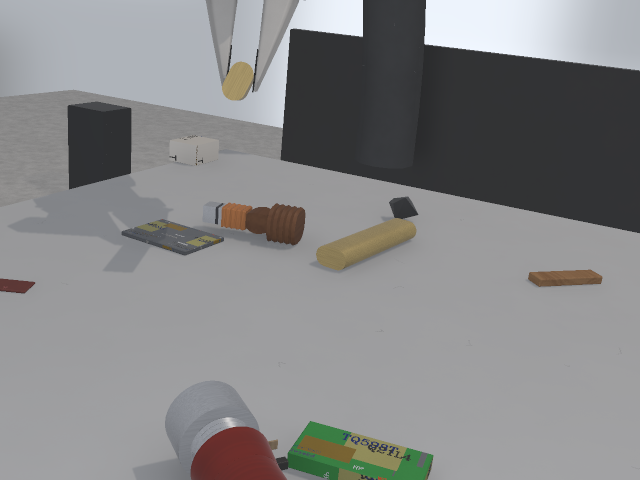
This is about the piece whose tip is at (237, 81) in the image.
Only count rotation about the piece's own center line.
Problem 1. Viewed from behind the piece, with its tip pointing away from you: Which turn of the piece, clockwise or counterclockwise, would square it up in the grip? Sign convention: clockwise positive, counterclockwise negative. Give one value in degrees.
20
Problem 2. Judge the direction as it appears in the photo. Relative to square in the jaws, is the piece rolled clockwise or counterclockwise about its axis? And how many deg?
Clockwise, 20°
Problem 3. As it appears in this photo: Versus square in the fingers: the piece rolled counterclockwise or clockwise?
Clockwise
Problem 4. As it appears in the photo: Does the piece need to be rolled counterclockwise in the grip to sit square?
Yes
